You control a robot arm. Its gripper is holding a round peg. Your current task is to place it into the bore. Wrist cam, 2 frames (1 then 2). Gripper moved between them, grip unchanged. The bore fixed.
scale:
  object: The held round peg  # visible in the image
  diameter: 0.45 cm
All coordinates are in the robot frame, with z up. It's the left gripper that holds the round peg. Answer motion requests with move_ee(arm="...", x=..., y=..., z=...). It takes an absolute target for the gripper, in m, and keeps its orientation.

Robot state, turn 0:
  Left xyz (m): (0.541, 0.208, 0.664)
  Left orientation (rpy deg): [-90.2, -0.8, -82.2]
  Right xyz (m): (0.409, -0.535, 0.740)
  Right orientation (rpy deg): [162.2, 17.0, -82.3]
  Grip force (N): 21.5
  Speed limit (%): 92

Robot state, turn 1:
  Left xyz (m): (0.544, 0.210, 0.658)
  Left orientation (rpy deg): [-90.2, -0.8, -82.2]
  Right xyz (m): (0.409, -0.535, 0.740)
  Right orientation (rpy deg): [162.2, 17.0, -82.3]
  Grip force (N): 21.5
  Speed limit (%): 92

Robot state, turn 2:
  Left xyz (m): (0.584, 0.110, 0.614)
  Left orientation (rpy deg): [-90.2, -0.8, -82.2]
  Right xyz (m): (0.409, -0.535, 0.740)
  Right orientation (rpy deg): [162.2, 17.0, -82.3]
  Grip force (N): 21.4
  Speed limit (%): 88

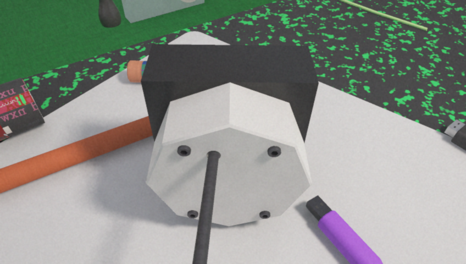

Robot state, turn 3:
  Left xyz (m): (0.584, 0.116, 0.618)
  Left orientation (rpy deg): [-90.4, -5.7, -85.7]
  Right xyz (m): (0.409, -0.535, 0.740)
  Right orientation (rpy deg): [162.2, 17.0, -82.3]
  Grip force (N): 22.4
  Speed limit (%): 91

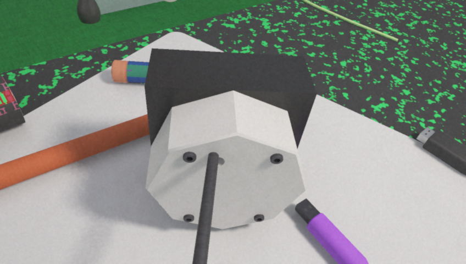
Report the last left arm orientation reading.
[-90.4, -5.7, -85.7]
